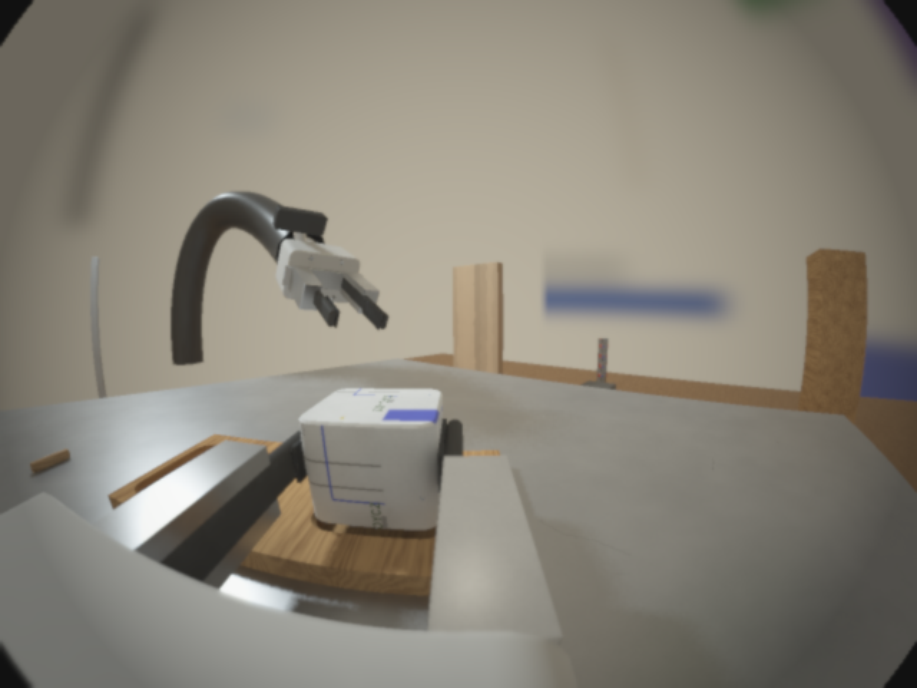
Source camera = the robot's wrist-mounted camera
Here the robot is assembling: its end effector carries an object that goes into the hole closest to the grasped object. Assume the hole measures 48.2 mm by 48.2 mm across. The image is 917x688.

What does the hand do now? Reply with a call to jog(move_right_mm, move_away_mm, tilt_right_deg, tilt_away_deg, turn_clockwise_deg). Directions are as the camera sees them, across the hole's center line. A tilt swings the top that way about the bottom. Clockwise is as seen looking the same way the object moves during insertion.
jog(0.3, -0.3, 0, 0, 0)
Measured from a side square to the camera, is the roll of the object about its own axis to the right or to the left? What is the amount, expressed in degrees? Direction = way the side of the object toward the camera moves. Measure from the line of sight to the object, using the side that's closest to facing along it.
14° left
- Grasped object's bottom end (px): (384, 495)
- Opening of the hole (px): (385, 498)
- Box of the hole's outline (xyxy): [309, 469, 447, 536]
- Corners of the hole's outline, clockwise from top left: (347, 469), (447, 473), (442, 536), (309, 525)
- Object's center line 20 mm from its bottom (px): (380, 451)
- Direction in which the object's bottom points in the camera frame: [0.01, 0.99, 0.11]
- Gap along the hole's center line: 1 mm
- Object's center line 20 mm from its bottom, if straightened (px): (380, 451)
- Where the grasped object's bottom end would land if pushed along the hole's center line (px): (385, 498)
